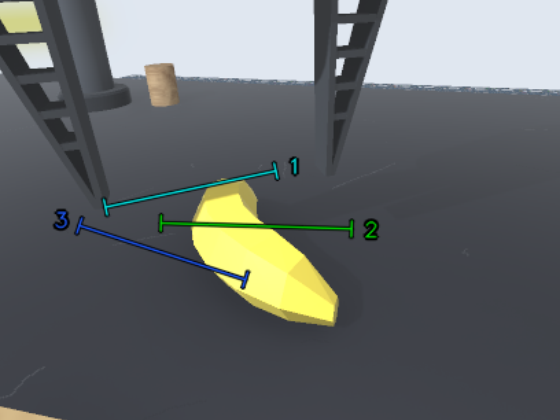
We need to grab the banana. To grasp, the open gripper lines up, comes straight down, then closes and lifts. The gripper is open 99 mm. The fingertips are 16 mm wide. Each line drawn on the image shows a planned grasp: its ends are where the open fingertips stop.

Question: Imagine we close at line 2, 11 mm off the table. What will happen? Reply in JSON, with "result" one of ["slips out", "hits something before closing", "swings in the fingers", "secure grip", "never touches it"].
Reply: {"result": "secure grip"}
